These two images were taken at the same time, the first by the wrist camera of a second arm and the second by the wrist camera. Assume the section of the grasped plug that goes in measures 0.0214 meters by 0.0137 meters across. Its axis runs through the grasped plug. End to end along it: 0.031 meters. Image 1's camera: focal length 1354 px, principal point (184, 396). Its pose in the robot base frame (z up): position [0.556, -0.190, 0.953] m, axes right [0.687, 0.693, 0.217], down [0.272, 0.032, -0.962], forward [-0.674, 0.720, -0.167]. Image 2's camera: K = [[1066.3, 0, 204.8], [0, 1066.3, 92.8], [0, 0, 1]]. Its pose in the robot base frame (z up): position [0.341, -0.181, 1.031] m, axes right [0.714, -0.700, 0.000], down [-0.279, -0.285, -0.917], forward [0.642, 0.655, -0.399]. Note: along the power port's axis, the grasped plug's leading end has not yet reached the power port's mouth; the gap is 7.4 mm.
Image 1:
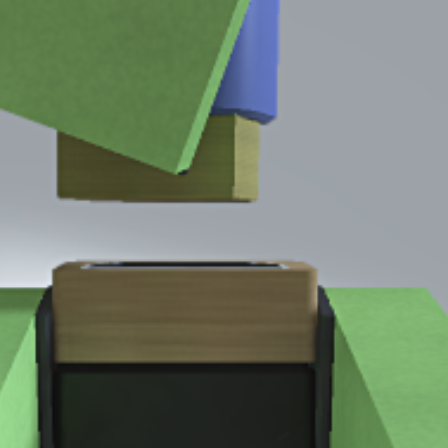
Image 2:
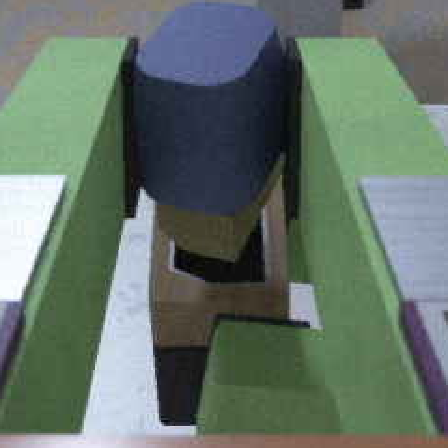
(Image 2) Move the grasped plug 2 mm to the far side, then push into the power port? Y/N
No. Turn the grasped plug 22° counterclockwise, as seen from its rear end. Then make that move, and push it straight in.
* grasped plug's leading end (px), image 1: (166, 200)
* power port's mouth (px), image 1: (184, 265)
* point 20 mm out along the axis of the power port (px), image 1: (184, 90)
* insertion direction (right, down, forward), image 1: [0.00, 0.99, 0.15]
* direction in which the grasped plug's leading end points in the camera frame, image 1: [-0.02, 0.99, 0.11]
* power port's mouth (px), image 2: (218, 233)
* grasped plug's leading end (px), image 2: (218, 207)
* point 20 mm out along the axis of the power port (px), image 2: (216, 135)
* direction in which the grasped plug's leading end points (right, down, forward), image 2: [0.06, 0.82, 0.57]
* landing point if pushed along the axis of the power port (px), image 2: (219, 242)
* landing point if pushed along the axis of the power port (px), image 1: (166, 265)
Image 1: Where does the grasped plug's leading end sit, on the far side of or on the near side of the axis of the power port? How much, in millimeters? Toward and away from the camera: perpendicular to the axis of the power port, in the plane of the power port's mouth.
0 mm
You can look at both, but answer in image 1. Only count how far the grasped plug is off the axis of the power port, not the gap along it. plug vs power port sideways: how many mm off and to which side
2 mm, left
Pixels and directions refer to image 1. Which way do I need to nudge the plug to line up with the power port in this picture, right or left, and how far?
Right, 2 mm
